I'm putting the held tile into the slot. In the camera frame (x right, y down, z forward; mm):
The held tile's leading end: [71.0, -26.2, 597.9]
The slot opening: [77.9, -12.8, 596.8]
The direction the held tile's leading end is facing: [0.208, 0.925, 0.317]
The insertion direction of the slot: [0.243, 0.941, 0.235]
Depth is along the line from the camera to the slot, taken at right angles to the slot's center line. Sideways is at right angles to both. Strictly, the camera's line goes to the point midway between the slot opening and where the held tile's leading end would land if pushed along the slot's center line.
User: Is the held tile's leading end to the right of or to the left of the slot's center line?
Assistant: Left

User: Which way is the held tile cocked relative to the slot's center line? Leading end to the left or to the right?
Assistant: Left

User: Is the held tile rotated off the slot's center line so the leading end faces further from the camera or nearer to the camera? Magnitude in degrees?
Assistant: 5 degrees further

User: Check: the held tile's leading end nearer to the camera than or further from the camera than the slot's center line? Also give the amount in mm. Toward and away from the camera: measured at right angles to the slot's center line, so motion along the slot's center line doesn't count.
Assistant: 4 mm further
